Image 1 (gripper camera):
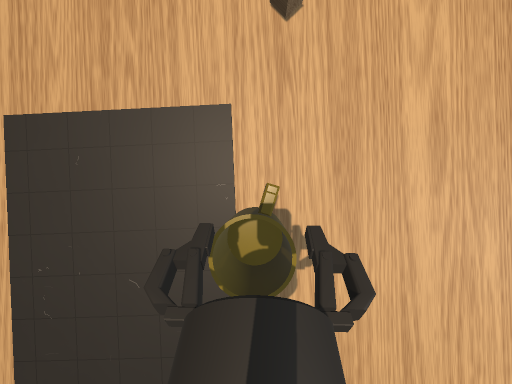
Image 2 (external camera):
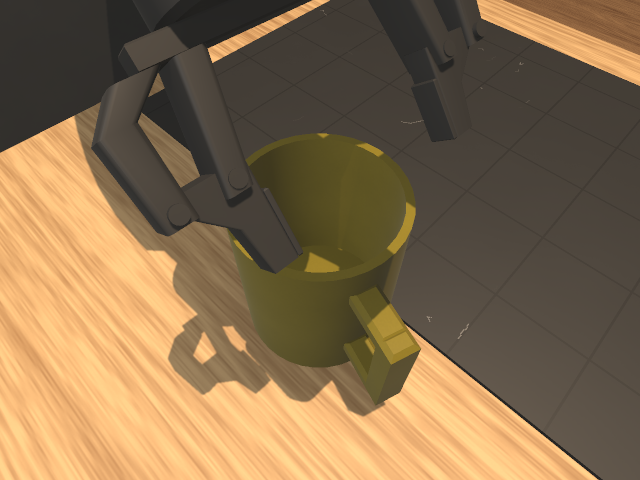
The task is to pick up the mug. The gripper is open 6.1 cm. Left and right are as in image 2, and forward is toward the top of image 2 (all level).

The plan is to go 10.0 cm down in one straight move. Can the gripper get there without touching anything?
No
